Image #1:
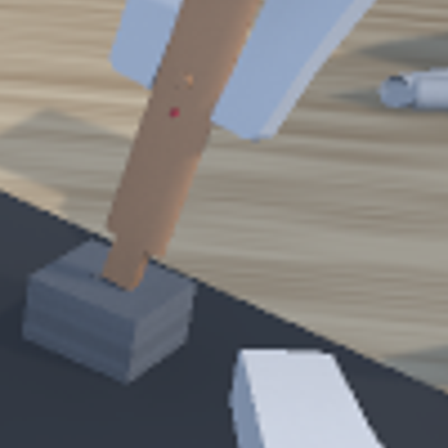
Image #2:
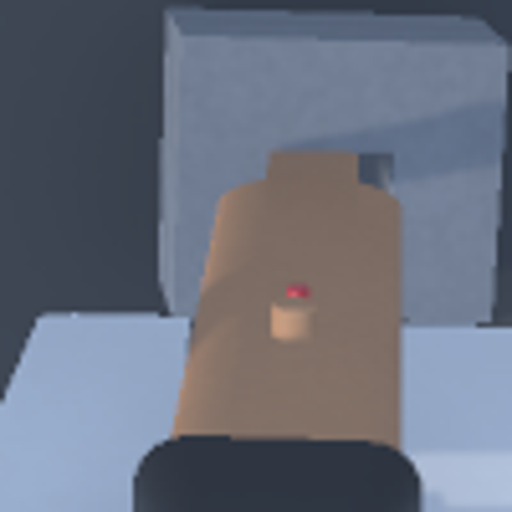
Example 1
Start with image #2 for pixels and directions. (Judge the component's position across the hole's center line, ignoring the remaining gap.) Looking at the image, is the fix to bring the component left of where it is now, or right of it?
The fix is to bring it right.

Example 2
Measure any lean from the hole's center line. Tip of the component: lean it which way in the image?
Left

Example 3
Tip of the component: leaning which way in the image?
Right

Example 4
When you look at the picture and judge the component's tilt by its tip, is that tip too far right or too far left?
The tip is too far right.

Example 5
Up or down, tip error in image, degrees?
Up 4°

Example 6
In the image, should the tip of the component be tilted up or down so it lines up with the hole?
down

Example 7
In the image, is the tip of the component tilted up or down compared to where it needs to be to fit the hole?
up

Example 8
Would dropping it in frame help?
Yes

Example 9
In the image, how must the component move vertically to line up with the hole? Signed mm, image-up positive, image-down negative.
-1 mm

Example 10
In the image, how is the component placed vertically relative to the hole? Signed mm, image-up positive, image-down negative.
+1 mm
